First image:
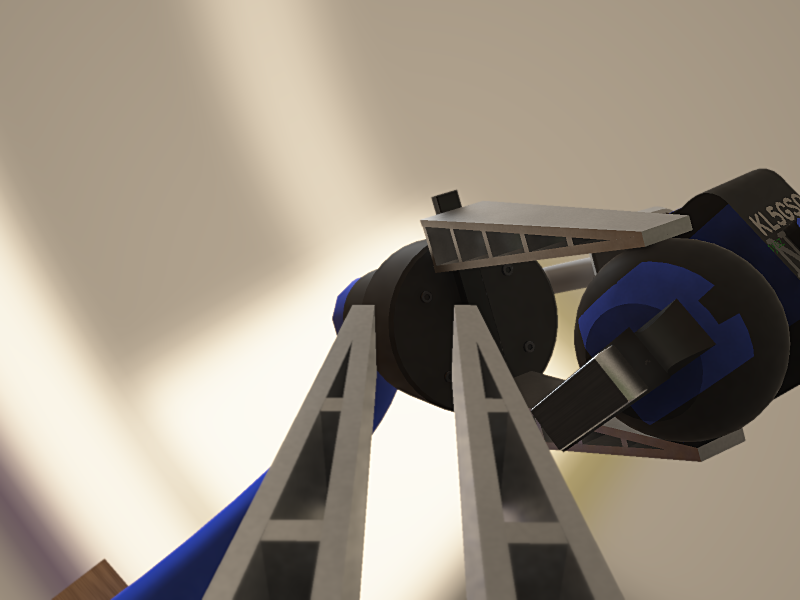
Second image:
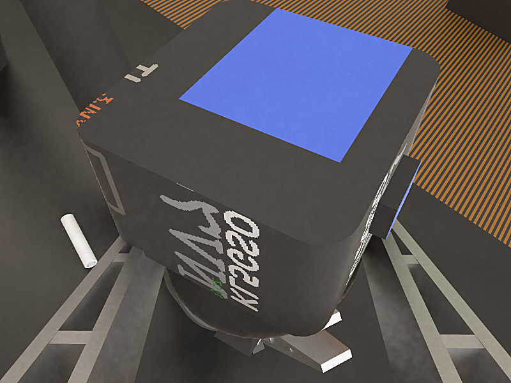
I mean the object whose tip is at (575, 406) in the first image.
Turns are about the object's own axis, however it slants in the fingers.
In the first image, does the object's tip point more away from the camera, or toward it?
Toward
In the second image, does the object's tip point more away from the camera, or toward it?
Away
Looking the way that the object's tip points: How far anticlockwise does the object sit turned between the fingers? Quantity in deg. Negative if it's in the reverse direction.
-29.2
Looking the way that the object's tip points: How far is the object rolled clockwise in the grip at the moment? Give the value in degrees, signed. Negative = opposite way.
+29.2
